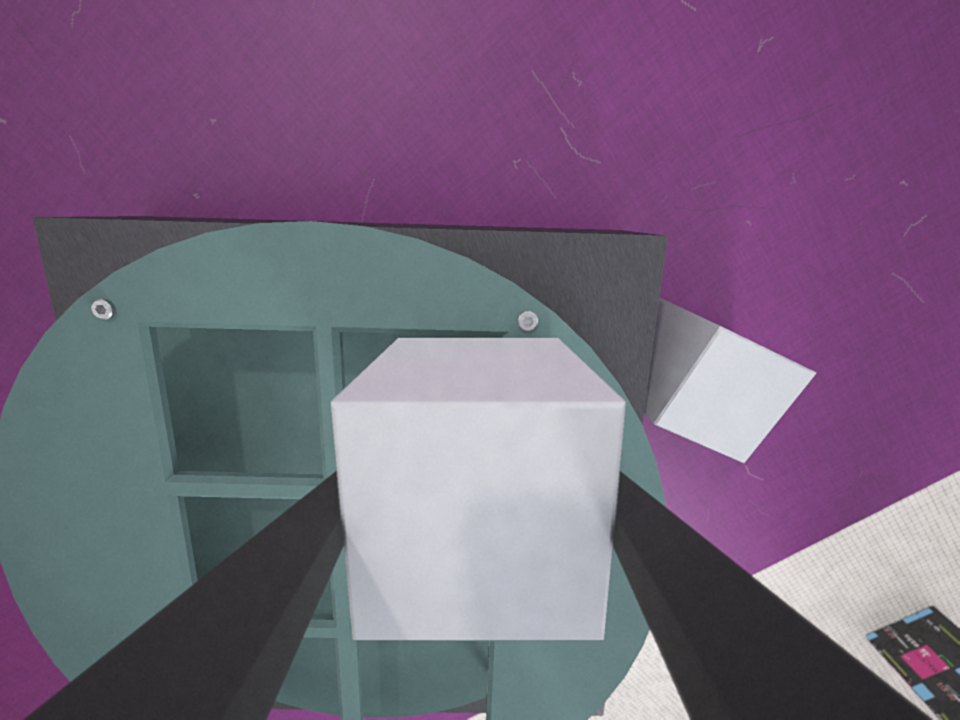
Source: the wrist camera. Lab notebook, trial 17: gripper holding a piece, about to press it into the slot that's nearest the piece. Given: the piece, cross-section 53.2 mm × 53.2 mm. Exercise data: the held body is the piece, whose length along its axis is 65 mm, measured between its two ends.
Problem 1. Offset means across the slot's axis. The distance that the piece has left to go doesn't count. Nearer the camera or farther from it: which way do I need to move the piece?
Farther from it.
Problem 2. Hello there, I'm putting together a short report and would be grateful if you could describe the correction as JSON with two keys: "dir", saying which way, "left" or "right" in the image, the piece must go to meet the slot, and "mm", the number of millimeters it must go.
{"dir": "left", "mm": 20}
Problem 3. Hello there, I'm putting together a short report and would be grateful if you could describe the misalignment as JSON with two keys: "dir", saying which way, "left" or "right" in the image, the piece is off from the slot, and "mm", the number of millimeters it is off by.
{"dir": "right", "mm": 20}
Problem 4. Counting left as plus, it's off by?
-20 mm
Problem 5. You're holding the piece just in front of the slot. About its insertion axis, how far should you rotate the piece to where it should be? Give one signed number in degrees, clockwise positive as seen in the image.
+1.6°
